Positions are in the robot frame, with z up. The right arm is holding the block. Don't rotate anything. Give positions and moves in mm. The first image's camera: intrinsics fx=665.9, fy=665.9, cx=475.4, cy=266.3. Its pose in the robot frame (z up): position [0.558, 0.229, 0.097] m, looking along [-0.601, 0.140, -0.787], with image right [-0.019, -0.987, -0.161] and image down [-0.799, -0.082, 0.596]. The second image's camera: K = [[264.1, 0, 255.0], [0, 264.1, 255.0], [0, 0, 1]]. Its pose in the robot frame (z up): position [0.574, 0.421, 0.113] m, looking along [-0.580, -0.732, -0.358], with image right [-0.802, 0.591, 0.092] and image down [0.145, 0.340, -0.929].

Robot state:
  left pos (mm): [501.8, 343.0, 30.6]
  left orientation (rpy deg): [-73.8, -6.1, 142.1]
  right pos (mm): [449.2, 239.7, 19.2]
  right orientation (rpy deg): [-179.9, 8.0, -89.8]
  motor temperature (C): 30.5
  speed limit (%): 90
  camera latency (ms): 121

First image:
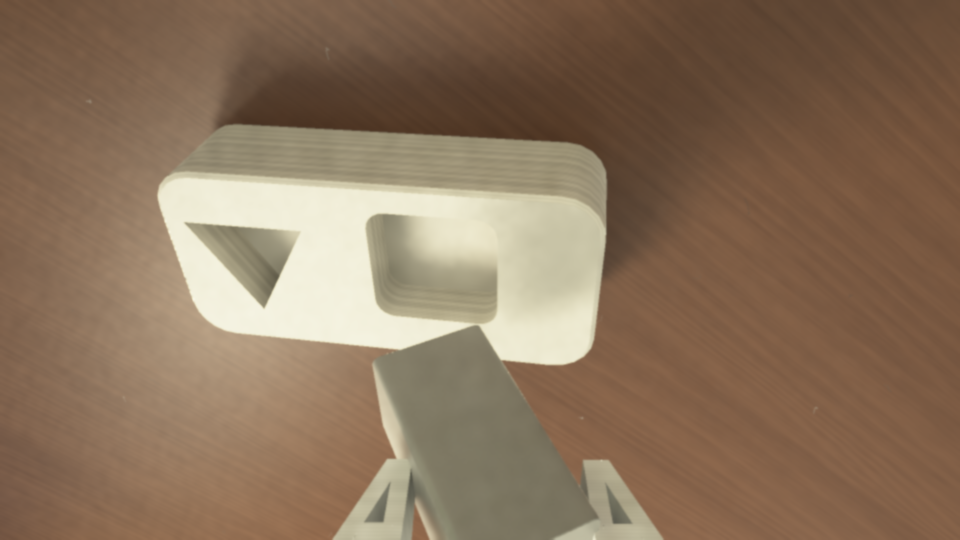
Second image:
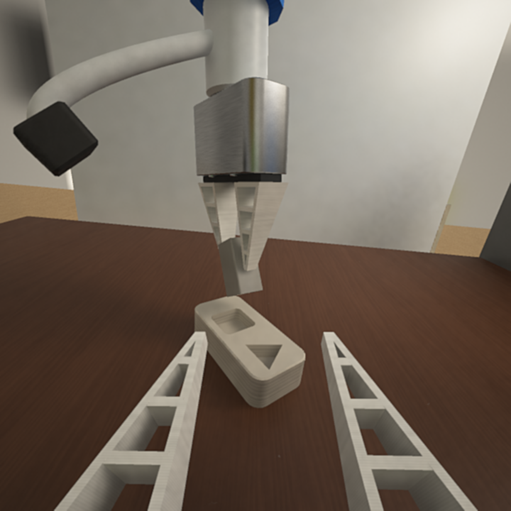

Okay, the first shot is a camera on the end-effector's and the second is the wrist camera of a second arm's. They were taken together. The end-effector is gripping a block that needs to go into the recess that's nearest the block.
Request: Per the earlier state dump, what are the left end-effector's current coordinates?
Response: [501.8, 343.0, 30.6]
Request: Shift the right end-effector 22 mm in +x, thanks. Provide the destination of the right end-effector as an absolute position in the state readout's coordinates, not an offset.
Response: [471.2, 239.7, 19.2]
